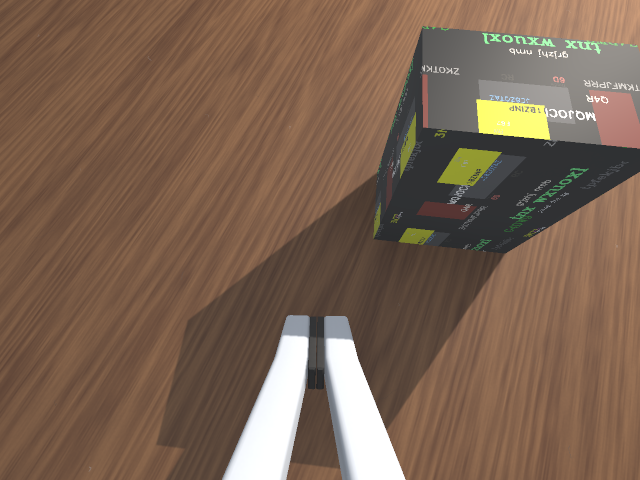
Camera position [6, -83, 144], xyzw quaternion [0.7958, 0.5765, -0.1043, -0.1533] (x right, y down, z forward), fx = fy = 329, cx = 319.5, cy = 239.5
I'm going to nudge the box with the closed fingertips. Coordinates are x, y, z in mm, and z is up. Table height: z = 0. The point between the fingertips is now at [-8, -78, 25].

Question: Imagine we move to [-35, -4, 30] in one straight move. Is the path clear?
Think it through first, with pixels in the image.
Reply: Path of the gripper's tip: [316, 326] to [473, 198]
Height above the table: 25 mm to 30 mm
After 60 mm, a finger hits the box at [465, 216].
Answer: No

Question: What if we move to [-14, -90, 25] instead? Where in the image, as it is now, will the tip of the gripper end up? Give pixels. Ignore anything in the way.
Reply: [279, 319]

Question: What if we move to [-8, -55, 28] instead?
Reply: [379, 304]
